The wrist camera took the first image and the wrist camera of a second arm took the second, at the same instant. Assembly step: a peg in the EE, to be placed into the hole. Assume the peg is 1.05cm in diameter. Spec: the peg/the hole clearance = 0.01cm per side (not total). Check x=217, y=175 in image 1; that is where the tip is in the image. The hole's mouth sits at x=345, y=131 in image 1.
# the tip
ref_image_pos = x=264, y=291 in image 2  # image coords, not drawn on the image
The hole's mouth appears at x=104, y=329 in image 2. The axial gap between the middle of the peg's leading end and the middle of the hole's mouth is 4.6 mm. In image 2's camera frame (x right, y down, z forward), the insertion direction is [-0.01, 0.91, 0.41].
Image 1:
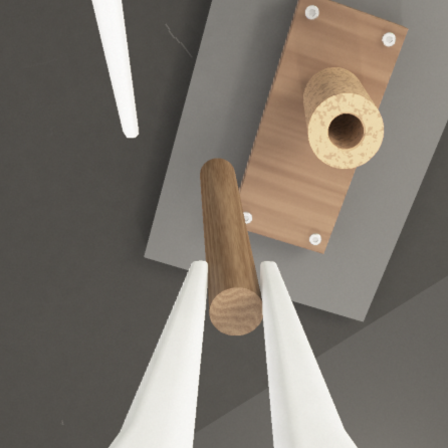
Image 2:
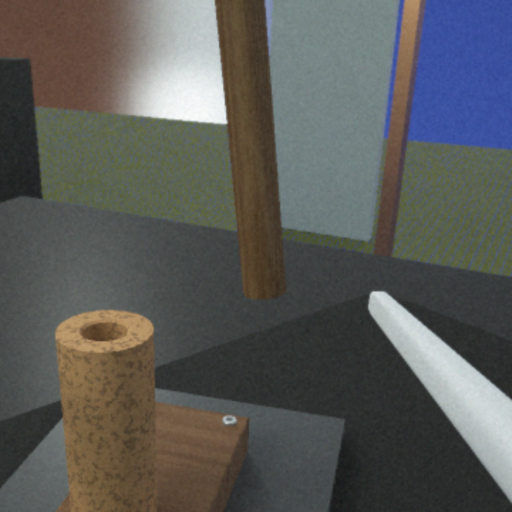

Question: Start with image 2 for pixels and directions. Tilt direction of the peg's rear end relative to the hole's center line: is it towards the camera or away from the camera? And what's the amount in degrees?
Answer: 2 degrees away

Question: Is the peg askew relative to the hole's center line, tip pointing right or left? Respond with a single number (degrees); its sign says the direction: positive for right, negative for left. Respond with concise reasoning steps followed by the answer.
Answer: Tip at x=264, y=291
50 mm back along its center line: x=246, y=78
If it were straight, that would be at x=276, y=77
The difference has a component of 28.7 px left
At about 4.6 px/mm, that's 28.7 / 4.6 = 6.2 mm
Its rear end leans asin(6.2 / 50) = 7° that way, so its tip points right
So: 7

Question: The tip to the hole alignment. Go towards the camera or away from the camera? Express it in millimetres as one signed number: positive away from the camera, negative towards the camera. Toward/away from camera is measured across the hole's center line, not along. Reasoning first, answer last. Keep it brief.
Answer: Image 2: tip at x=264, y=291, hole at x=104, y=329
Image 1: tip at x=217, y=175, hole at x=345, y=131
Let g be the gap along the axis, d the offset away from image 2's camera, and s the offset to the right in image 2
s ≈ 38.1 mm
In image 2 it looks 7.2 mm out along the axis: 0.9 g + 0.43 d - 0.06 s = 7.2
In image 1 it looks -2.1 mm out along the axis: 0.23 g + 0.9 d - 0.37 s = -2.1
Solving: g = 4.8 mm, d = 12.1 mm
So: -12.1

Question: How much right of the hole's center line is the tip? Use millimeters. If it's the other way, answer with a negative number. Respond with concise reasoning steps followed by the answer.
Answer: Tip at x=264, y=291, hole at x=104, y=329
Gap along the axis ≈ 4.6 mm
Pushed straight in, it lands at x=263, y=308
Its miss has a component of 158.9 px right
Scale that way ≈ 4.17 px/mm
Offset = 158.9 / 4.17 = 38.1 mm
So: 38.1
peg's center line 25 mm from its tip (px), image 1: x=221, y=203
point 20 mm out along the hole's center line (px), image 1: x=351, y=147
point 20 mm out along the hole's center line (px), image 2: x=100, y=247
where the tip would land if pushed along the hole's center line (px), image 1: x=218, y=171

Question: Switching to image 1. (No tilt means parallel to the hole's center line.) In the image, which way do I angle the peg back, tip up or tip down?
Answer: Tip down

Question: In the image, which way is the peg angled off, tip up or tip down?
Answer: Tip up
